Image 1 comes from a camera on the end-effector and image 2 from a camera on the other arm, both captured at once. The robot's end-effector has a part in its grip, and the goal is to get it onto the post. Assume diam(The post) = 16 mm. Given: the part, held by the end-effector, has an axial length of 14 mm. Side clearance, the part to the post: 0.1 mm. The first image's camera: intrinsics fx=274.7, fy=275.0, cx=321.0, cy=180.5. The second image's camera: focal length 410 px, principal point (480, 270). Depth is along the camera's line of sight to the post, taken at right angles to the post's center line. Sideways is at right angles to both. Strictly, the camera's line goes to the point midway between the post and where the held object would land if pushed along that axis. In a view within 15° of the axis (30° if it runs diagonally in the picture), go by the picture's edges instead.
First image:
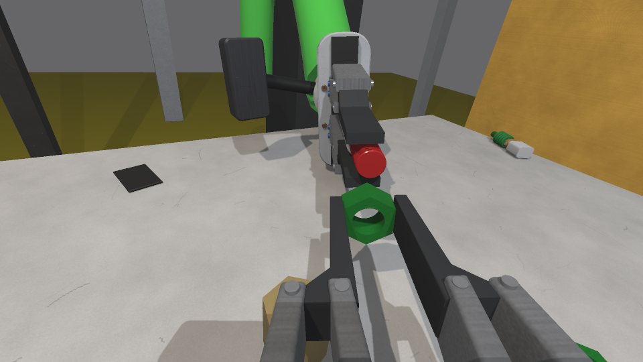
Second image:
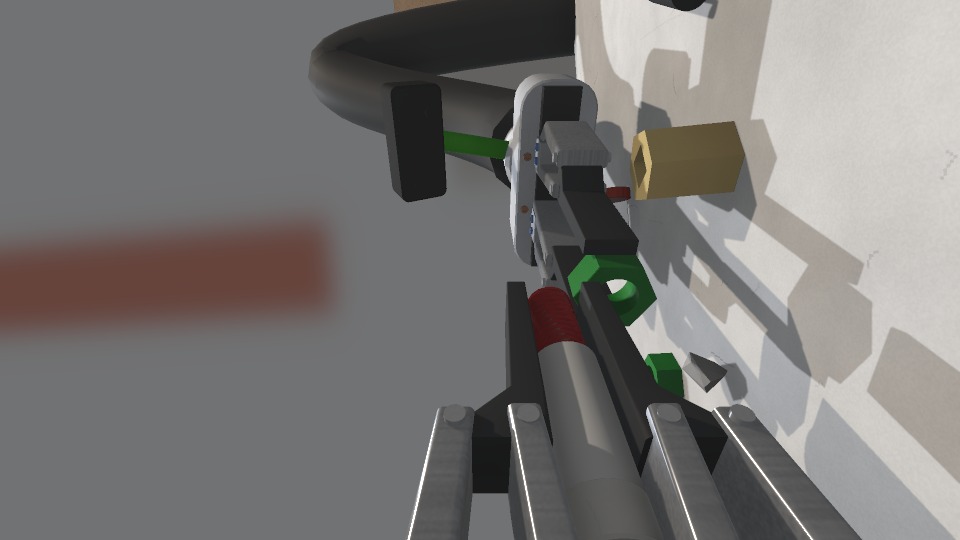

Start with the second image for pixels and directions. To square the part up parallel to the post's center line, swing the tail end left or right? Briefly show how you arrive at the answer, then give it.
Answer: Leading end at (615, 298)
10 mm back along its center line: (608, 283)
If it were straight, that would be at (607, 283)
The difference has a component of 1.3 px right
At about 2.76 px/mm, that's 1.3 / 2.76 = 0.5 mm
Its tail end leans asin(0.5 / 10) = 3° that way, so its leading end points left
Answer: Left

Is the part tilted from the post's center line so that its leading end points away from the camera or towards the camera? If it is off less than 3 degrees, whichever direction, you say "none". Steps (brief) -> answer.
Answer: Leading end at (615, 298)
10 mm back along its center line: (608, 283)
If it were straight, that would be at (607, 283)
The difference has a component of 0.5 px towards the camera
At about 2.2 px/mm, that's 0.5 / 2.2 = 0.2 mm
Its tail end leans asin(0.2 / 10) = 1° that way, so its leading end points away from the camera
Answer: none
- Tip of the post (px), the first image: (371, 165)
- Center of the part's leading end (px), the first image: (365, 206)
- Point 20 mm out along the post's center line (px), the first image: (379, 184)
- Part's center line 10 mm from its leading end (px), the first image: (367, 217)
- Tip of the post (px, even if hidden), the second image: (548, 304)
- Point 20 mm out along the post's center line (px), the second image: (540, 275)
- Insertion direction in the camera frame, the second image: [0.00, 0.49, -0.87]
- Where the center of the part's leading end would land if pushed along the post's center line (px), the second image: (615, 299)
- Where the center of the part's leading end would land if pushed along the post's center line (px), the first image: (364, 205)

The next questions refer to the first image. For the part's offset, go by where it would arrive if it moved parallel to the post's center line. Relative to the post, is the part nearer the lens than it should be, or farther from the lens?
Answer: Farther

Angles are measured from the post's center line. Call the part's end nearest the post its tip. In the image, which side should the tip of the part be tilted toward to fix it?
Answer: Left

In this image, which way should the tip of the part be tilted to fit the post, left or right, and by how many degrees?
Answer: Left, 3 degrees
